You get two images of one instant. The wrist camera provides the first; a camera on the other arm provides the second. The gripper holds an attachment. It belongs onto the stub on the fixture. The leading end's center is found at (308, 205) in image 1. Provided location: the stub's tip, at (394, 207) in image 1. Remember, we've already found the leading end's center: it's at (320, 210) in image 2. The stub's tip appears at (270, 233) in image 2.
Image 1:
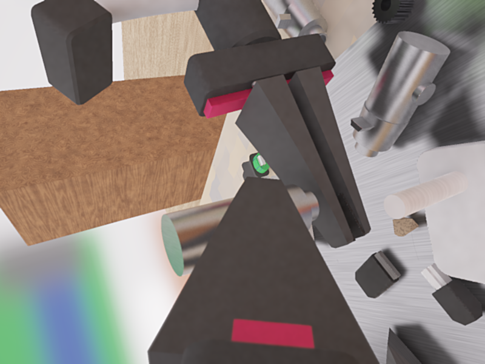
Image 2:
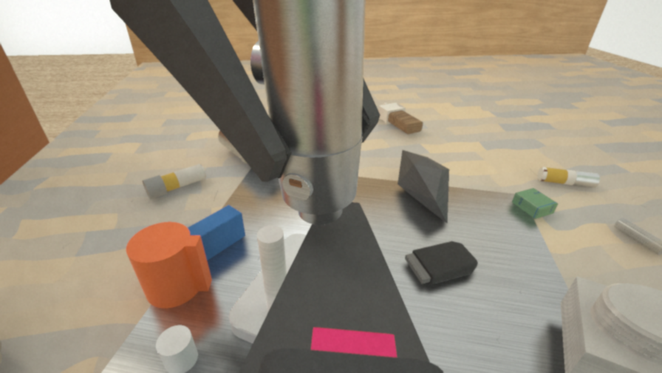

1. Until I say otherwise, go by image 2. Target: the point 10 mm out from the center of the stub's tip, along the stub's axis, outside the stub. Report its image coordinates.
(268, 218)
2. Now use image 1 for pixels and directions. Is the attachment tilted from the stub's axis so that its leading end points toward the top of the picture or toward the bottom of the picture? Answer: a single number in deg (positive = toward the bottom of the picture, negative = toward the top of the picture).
2
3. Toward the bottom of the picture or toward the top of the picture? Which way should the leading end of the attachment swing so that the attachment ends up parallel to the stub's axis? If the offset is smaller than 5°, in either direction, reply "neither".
neither
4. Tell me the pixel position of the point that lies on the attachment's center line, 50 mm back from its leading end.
(231, 227)
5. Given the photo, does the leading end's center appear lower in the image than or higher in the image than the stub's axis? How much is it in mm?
higher, 17 mm
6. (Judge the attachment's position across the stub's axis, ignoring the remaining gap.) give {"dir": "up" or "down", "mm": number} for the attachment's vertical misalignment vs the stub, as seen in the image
{"dir": "up", "mm": 17}
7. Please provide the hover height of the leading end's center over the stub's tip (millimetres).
31 mm
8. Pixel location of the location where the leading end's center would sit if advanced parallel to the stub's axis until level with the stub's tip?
(348, 192)
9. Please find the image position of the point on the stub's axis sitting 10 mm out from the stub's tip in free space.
(381, 212)
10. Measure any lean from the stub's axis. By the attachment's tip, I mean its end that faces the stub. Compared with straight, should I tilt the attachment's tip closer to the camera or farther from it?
Closer to the camera.
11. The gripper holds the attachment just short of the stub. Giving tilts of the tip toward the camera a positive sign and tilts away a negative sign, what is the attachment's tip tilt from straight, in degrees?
-2°
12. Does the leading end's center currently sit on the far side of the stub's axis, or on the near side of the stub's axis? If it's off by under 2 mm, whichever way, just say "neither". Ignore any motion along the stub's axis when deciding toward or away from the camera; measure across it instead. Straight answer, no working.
far side
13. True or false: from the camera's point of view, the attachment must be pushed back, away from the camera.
False
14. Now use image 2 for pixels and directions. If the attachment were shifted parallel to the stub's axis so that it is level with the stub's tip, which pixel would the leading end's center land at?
(320, 263)
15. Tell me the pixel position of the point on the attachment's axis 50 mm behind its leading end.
(313, 89)
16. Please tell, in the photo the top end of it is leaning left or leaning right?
left
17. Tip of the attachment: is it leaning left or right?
Right.
